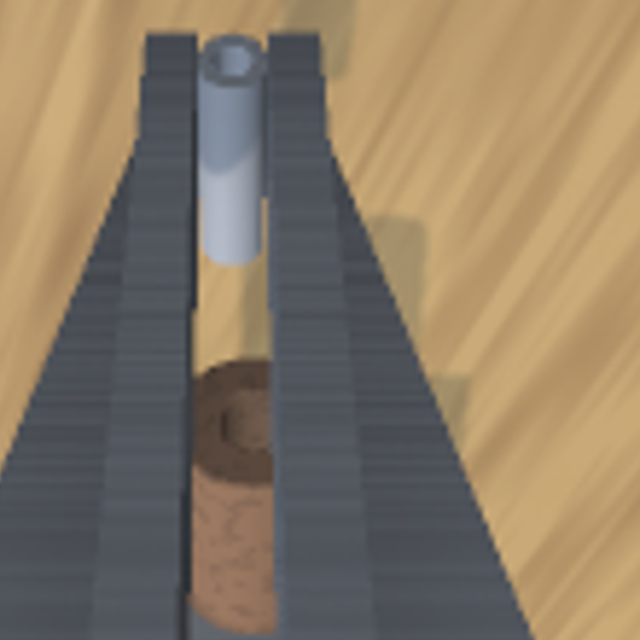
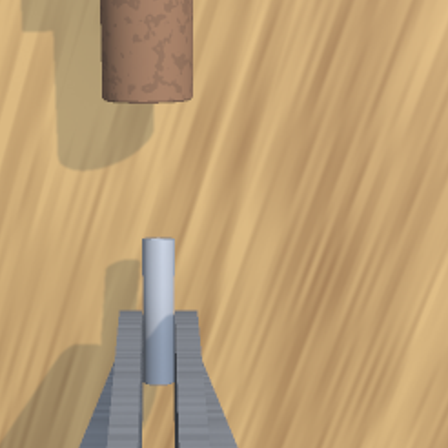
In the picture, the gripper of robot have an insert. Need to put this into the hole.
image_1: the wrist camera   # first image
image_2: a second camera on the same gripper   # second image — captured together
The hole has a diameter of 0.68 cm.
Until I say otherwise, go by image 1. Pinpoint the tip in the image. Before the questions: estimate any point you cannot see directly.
[232, 238]
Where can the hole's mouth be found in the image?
[252, 420]
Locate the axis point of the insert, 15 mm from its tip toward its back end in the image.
[232, 152]
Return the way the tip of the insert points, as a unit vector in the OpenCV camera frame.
[0.00, 0.60, 0.80]
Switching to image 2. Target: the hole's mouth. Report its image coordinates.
[147, 99]
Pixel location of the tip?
[158, 238]
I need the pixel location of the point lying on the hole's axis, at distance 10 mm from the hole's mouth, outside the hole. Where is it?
[148, 152]
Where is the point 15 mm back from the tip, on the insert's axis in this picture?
[158, 312]
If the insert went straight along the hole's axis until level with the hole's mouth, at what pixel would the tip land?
[157, 98]
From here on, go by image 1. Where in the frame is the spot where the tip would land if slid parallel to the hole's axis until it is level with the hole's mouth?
[234, 405]
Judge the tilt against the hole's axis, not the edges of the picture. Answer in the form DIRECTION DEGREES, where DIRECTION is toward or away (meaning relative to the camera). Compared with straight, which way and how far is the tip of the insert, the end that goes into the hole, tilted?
away 8
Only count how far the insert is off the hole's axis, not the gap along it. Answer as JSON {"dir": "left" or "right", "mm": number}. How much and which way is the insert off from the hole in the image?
{"dir": "left", "mm": 2}
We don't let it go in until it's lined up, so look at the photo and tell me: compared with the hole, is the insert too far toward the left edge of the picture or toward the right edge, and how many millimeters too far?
Toward the left edge, 2 mm
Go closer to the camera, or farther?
Closer.
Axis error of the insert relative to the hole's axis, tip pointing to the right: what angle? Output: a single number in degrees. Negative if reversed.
0
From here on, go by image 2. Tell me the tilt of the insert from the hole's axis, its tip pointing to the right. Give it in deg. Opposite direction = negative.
1
